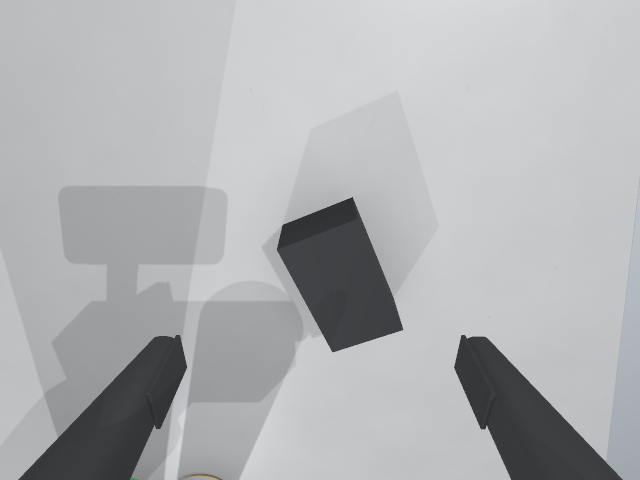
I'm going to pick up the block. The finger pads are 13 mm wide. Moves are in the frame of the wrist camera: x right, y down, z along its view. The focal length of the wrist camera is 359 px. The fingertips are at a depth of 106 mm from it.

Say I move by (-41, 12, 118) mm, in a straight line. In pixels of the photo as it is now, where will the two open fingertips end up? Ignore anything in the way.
(189, 312) and (319, 312)

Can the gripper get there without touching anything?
No.

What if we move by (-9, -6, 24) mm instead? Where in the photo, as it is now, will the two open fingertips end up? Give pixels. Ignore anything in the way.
(183, 313) and (406, 313)

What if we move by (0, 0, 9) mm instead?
(194, 342) and (446, 342)

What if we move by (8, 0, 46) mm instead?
(244, 317) and (435, 317)

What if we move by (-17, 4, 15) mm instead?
(152, 349) and (391, 349)

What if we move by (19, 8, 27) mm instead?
(262, 351) and (481, 351)

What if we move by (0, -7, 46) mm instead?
(225, 300) and (415, 300)

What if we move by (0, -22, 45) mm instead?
(224, 265) and (416, 265)

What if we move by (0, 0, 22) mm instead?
(207, 332) and (433, 332)
